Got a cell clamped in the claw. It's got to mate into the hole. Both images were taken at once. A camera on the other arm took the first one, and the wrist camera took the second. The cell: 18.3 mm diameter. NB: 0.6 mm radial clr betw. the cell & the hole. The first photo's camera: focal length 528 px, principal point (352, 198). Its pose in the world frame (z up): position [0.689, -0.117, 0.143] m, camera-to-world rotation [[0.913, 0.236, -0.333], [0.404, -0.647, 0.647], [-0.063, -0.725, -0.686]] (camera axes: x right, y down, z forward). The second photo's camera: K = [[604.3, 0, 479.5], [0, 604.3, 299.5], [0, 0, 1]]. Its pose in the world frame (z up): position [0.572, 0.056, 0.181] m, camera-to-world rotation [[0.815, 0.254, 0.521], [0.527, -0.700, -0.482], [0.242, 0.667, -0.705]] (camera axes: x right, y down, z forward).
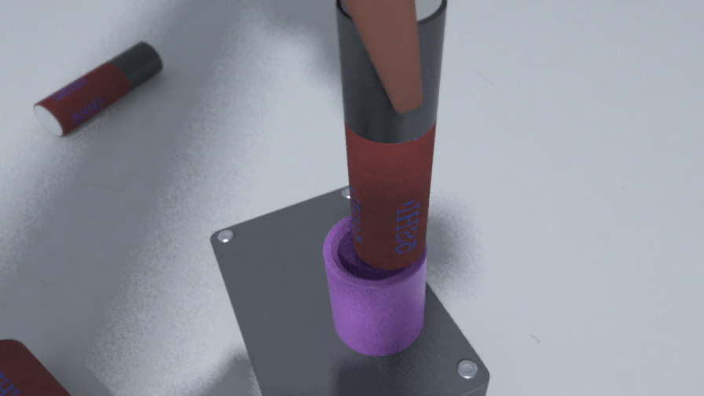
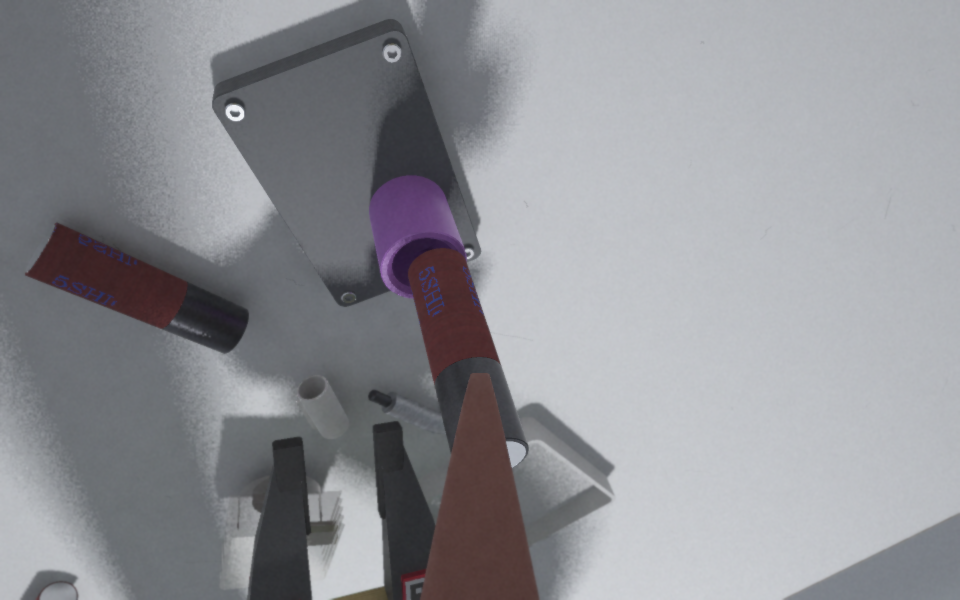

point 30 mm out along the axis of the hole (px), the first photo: (370, 154)
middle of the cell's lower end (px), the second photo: (437, 269)
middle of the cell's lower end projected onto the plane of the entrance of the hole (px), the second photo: (436, 266)
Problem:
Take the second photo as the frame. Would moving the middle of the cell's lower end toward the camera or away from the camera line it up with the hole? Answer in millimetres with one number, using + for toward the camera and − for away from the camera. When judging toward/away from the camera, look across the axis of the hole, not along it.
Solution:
+1
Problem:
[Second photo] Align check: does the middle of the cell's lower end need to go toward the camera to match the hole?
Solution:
yes
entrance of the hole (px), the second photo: (424, 267)
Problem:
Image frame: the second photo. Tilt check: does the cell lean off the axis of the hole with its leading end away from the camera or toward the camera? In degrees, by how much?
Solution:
toward, 5°
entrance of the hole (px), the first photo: (374, 245)
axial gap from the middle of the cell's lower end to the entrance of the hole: 2 mm
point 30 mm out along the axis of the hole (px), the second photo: (444, 337)
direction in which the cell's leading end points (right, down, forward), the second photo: [-0.24, -0.72, 0.65]
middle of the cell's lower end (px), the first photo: (389, 240)
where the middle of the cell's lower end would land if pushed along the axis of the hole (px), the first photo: (389, 244)
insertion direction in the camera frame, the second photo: [-0.24, -0.67, 0.70]
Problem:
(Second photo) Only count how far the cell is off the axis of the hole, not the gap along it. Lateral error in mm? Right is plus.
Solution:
4 mm
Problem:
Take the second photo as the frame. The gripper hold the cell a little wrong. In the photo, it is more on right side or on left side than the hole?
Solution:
Right side
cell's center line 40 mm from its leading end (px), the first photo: (390, 117)
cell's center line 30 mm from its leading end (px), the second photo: (459, 345)
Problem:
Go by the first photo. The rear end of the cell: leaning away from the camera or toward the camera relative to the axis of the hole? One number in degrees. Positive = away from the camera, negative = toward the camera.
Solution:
-4
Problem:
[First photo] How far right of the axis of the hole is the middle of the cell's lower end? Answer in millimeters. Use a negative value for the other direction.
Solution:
+4
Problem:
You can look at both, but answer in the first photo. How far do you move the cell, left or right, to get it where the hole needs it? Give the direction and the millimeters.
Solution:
4 mm left
